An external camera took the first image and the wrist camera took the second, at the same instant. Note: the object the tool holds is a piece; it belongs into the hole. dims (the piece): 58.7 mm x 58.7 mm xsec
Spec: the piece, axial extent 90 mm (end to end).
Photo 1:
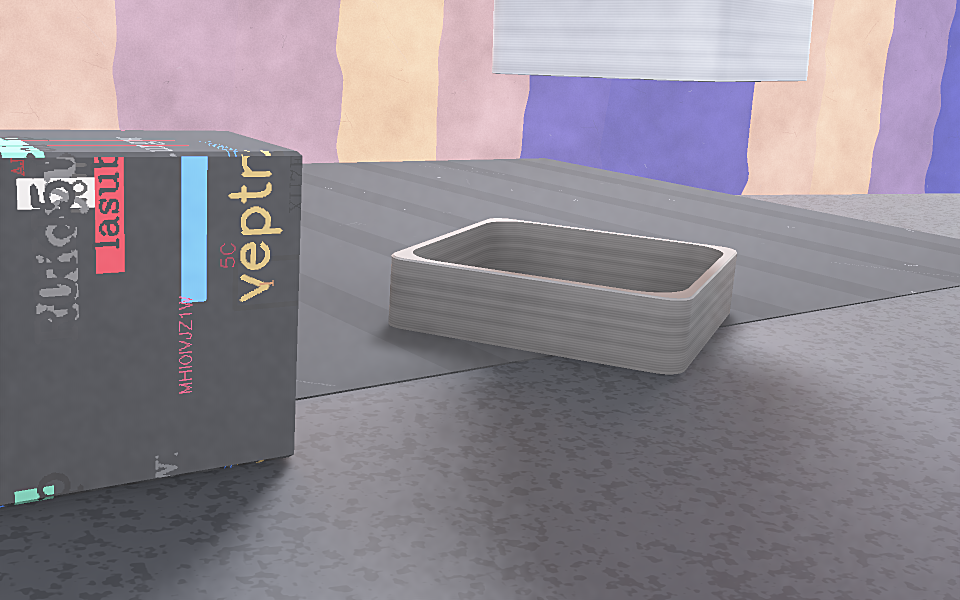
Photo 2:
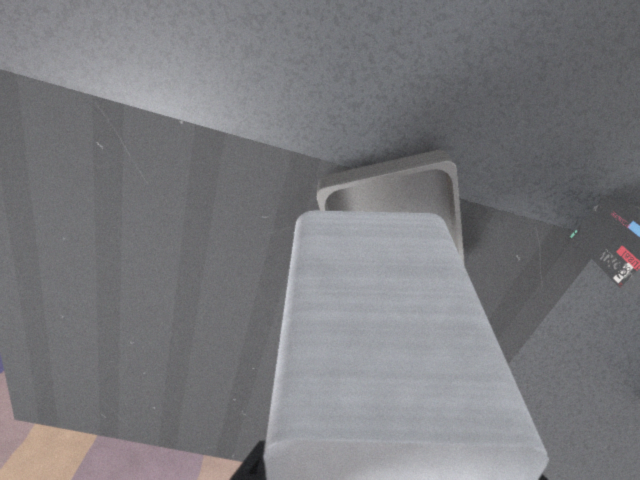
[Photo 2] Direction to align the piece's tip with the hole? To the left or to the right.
right
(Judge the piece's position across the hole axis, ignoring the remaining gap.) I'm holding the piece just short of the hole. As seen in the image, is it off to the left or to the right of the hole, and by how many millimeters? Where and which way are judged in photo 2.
To the left, 15.8 mm
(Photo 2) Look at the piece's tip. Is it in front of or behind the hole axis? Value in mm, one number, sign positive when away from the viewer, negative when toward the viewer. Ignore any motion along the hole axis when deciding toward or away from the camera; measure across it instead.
-10.1
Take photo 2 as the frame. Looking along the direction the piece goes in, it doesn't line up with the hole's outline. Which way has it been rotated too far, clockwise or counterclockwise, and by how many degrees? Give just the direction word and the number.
clockwise 15
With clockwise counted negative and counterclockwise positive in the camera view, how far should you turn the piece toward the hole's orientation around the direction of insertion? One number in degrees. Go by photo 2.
+15°
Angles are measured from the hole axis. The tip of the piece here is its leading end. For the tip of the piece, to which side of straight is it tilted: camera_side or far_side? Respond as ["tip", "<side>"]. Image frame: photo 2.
["tip", "camera_side"]
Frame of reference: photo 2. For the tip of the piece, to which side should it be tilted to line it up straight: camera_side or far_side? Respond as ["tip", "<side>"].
["tip", "far_side"]
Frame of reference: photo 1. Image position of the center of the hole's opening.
(575, 251)
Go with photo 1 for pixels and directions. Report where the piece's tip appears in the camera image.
(651, 77)
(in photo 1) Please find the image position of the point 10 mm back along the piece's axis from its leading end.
(654, 34)
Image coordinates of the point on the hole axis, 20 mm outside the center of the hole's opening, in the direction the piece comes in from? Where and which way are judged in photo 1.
(582, 168)
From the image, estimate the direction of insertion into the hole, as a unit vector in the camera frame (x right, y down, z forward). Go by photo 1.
[-0.07, 0.97, 0.24]
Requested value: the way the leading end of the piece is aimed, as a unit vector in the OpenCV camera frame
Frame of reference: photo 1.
[-0.03, 0.98, 0.22]
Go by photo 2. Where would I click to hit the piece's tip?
(366, 271)
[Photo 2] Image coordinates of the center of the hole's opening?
(394, 234)
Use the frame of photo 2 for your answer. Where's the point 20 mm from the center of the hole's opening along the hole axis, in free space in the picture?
(399, 256)
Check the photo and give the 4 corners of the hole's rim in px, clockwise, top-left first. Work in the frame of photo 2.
(320, 193), (451, 165), (460, 271), (347, 291)
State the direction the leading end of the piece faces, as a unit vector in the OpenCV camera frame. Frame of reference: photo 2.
[0.02, -0.57, 0.82]
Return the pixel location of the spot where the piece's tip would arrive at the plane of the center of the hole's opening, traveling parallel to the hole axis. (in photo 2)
(360, 223)
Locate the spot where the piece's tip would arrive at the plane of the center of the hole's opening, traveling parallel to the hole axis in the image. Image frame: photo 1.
(634, 247)
